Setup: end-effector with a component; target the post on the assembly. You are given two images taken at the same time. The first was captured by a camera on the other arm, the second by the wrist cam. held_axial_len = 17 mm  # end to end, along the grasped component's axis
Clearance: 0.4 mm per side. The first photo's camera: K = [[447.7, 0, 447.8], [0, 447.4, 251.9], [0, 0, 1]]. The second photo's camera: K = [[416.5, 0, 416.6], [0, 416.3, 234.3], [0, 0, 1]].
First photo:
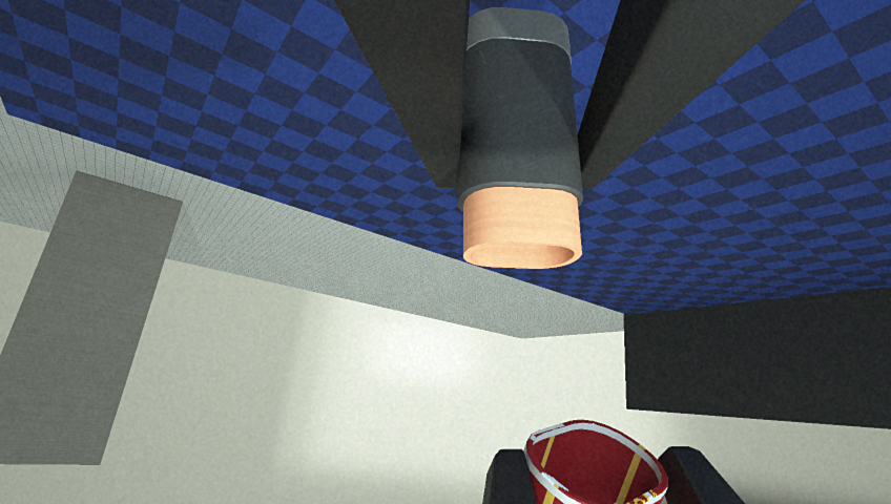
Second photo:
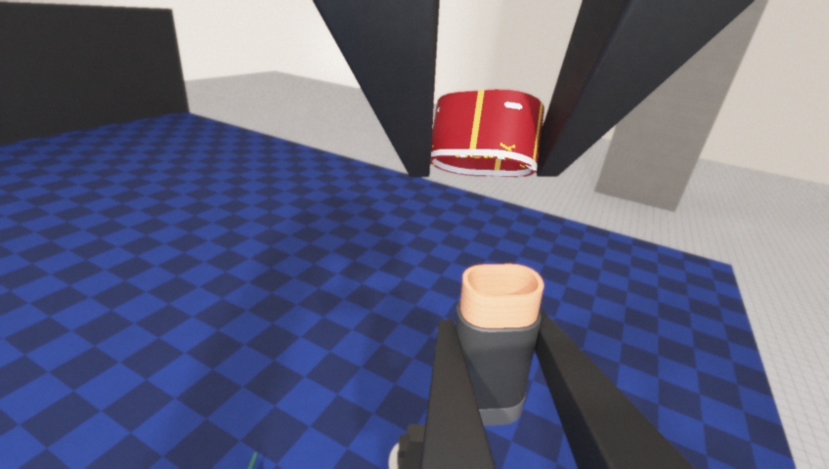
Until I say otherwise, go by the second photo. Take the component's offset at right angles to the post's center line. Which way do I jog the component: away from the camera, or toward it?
away

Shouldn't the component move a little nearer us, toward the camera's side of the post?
No

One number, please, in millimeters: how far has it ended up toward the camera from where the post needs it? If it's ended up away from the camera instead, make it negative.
+7.3 mm

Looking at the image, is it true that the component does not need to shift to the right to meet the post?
No

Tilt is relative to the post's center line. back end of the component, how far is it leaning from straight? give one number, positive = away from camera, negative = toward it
+34°
